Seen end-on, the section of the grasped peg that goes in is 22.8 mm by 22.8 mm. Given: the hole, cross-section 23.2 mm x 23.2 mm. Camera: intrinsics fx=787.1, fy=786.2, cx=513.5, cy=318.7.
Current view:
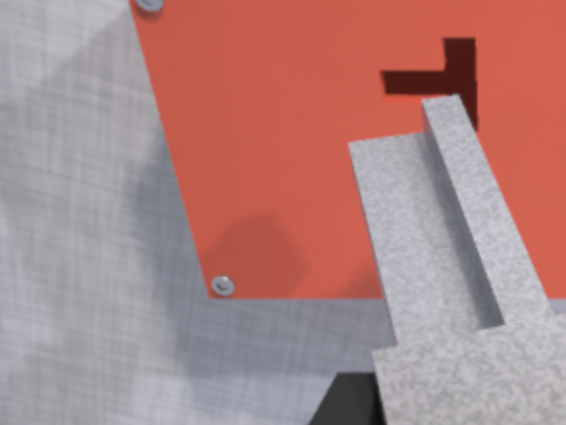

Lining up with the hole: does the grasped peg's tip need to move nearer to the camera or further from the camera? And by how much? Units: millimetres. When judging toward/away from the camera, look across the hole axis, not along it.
2.1 mm nearer
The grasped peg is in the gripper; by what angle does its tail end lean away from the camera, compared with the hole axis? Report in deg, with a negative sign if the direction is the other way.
7
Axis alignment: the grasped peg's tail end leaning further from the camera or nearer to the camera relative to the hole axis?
further
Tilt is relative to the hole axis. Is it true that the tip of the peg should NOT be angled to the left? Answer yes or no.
yes
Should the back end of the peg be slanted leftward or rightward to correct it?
It should be slanted leftward.
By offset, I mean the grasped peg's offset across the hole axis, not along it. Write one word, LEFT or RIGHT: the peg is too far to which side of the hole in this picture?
LEFT
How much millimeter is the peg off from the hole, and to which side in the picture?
1.6 mm to the left
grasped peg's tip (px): [404, 147]
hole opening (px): [428, 86]
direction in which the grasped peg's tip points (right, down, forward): [-0.28, -0.71, 0.64]
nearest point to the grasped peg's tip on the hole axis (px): [414, 140]
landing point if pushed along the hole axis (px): [420, 92]
